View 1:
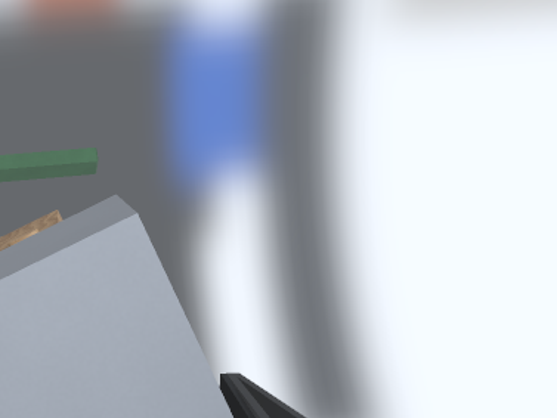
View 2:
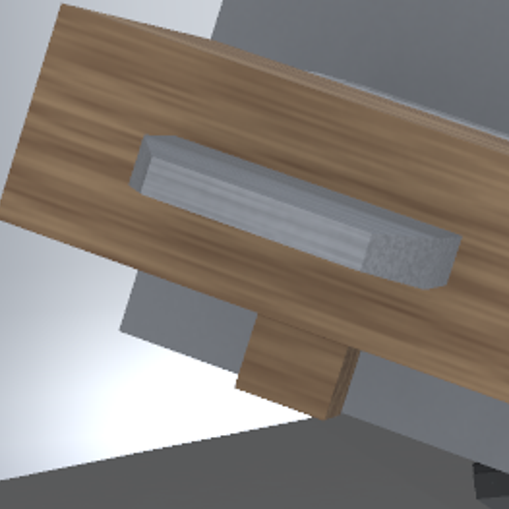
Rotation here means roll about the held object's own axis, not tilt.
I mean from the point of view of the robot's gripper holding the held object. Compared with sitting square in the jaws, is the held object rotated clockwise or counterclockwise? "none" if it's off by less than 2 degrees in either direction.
Counterclockwise

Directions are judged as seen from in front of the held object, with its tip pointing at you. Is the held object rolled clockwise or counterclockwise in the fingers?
Clockwise

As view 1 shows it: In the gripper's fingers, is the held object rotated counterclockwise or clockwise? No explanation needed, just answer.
Counterclockwise

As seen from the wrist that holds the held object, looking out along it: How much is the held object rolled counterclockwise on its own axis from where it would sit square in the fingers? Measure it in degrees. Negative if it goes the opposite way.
+26
